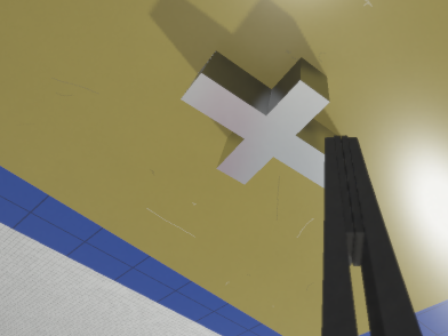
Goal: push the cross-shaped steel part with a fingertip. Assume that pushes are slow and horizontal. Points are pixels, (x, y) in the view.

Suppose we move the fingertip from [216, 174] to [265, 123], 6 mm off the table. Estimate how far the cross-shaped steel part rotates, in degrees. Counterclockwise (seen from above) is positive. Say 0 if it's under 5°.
0
